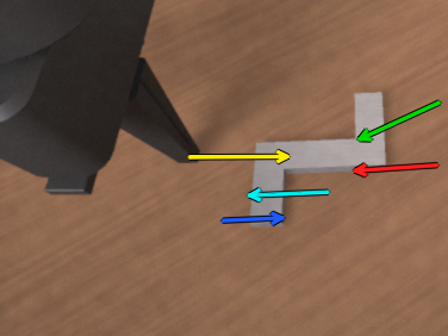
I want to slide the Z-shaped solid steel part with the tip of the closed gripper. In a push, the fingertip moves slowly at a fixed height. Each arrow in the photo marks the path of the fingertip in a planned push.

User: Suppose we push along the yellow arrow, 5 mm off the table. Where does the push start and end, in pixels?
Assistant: From (189, 157) to (287, 156)

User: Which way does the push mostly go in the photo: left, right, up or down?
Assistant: right

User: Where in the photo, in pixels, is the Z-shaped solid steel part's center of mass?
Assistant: (321, 156)

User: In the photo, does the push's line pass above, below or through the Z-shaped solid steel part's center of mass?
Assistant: Through it

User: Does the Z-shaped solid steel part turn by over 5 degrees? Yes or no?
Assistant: No
